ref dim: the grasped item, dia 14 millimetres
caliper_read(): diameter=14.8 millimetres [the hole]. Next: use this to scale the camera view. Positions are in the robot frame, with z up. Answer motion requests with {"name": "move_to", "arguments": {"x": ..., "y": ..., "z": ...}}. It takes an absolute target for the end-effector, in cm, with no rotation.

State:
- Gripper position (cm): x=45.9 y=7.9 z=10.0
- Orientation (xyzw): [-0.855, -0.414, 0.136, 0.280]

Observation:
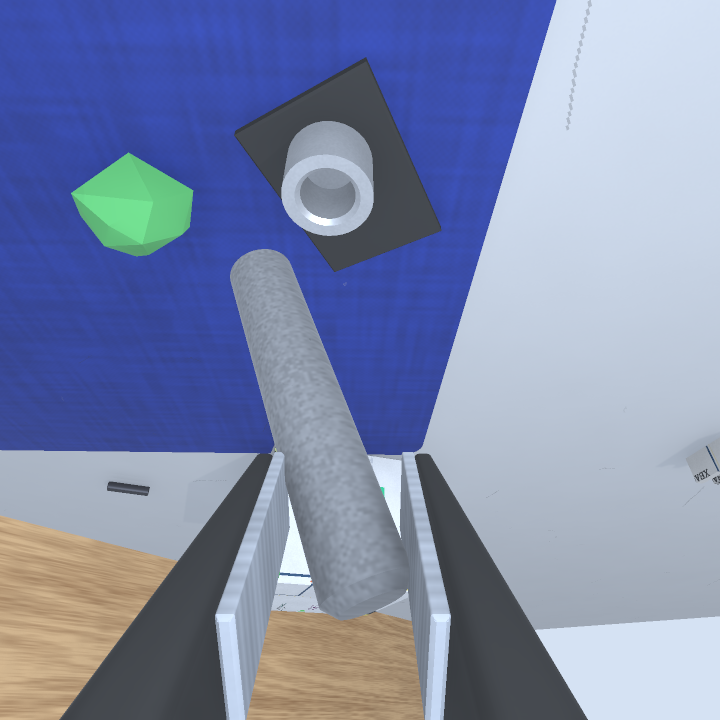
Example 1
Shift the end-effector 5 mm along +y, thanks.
{"name": "move_to", "arguments": {"x": 45.9, "y": 8.4, "z": 10.0}}
